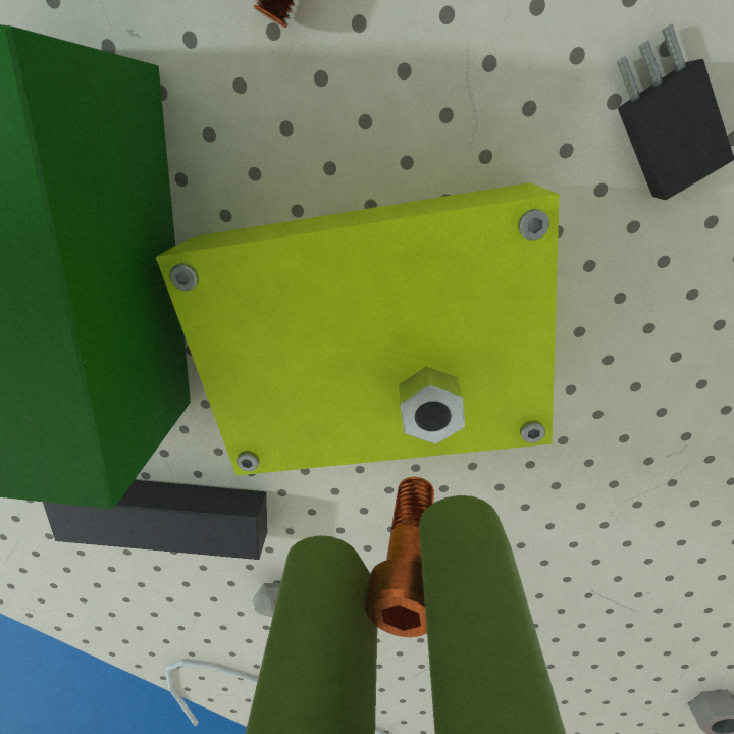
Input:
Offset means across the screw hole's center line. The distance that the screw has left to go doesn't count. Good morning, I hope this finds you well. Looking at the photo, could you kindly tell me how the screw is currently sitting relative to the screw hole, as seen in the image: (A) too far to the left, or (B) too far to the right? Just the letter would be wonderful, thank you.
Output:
A
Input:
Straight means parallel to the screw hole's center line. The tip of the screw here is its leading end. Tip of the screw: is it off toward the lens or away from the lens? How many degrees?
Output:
Toward the lens, 2.2°
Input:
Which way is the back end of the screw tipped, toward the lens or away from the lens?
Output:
Away from the lens
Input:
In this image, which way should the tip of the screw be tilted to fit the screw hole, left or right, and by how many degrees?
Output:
Left, 8.2 degrees
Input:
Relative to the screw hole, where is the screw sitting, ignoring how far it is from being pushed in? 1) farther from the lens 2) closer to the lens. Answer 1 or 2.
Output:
1
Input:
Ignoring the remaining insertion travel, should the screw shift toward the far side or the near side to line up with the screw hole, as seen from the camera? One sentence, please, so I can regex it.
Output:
It should shift toward the near side.
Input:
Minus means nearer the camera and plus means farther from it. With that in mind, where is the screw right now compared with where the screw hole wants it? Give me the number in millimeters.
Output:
+5.2 mm
